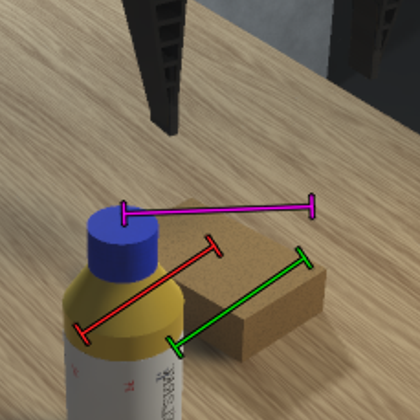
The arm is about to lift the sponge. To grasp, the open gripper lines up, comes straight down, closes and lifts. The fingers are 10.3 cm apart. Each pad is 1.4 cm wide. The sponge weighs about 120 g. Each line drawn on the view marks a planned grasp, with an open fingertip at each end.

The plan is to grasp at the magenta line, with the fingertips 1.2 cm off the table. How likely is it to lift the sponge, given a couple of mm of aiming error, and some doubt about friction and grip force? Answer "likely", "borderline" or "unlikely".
unlikely
